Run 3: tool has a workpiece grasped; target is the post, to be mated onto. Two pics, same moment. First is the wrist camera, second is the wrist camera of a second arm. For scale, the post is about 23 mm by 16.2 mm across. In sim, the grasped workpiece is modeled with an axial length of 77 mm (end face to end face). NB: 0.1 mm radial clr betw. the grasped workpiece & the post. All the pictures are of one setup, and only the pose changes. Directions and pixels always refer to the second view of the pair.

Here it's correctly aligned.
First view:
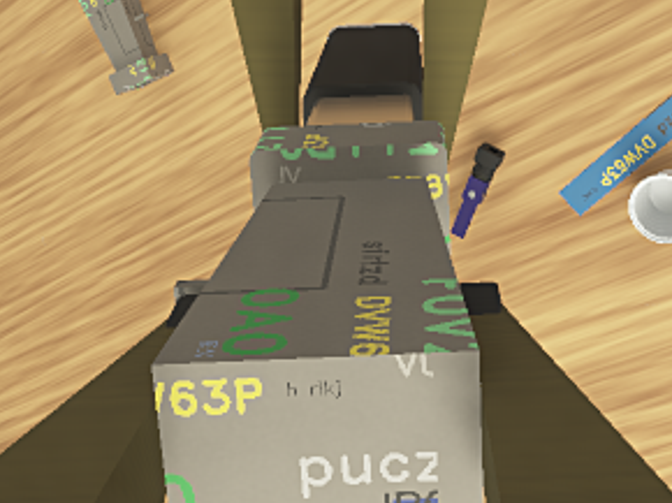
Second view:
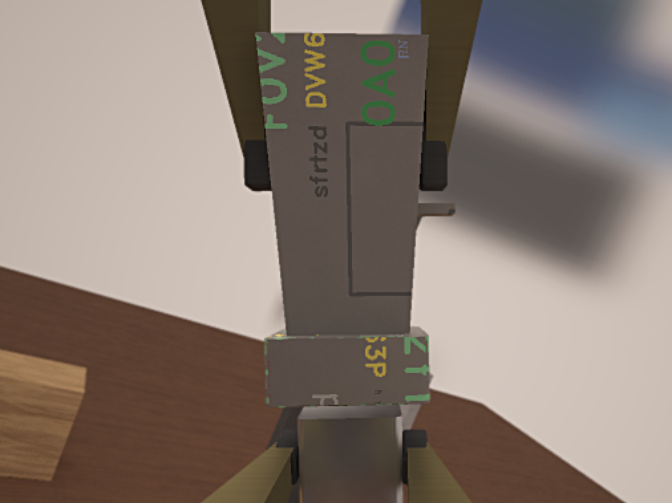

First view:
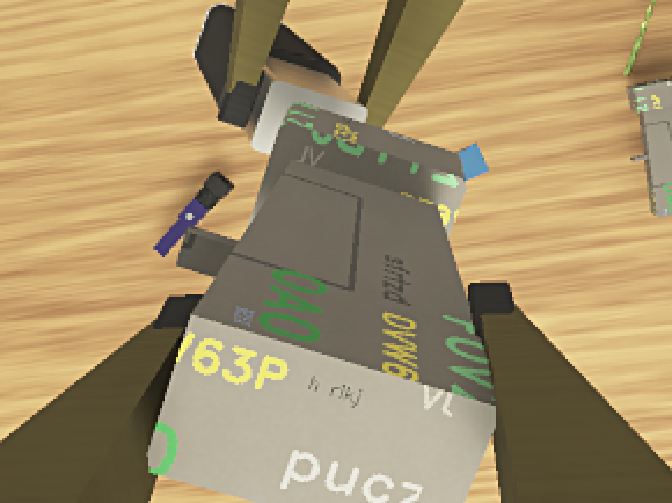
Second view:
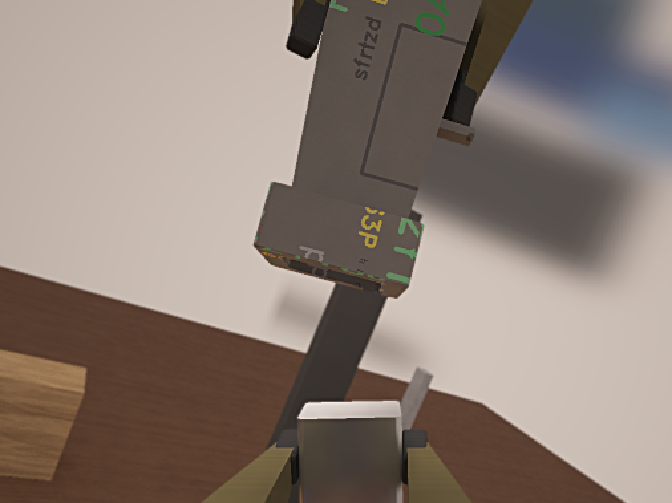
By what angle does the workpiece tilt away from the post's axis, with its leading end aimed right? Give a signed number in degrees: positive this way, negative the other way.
-16
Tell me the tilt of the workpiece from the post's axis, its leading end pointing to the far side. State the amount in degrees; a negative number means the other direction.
-7
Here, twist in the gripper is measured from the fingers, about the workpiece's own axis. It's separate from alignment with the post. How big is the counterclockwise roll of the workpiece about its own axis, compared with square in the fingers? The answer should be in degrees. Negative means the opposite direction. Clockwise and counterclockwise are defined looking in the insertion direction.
-21
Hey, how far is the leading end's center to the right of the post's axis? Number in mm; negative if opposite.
-4
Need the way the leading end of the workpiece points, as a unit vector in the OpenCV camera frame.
[-0.25, 0.97, -0.08]
